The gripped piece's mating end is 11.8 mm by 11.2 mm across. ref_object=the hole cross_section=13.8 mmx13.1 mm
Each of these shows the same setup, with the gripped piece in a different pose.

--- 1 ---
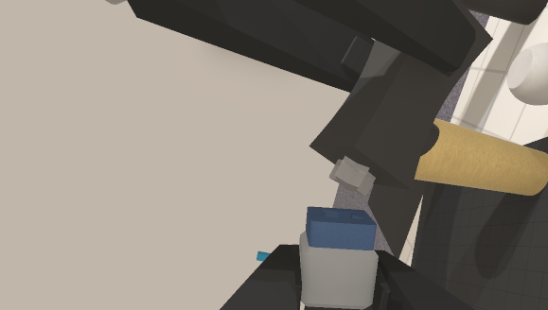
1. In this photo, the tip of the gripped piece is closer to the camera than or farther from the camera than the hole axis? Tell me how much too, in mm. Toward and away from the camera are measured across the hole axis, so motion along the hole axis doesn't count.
1.3 mm farther
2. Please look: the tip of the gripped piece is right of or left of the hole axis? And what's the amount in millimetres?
1.0 mm right
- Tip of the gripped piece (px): [346, 185]
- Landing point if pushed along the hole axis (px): [343, 214]
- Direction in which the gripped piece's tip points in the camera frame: [-0.48, 0.87, -0.04]

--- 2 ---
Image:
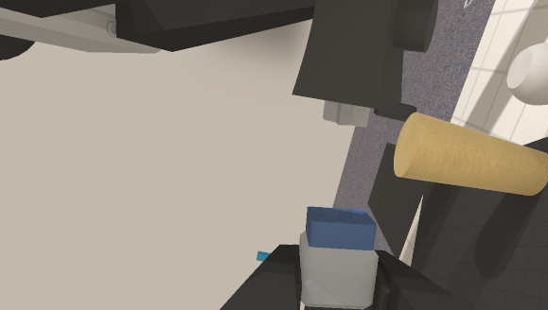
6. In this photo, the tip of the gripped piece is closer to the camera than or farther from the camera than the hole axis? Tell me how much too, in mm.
2.8 mm closer
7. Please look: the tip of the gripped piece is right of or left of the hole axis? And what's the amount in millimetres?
0.8 mm left
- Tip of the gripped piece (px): [346, 122]
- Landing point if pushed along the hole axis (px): [336, 217]
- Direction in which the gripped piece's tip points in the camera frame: [-0.11, 0.91, 0.40]
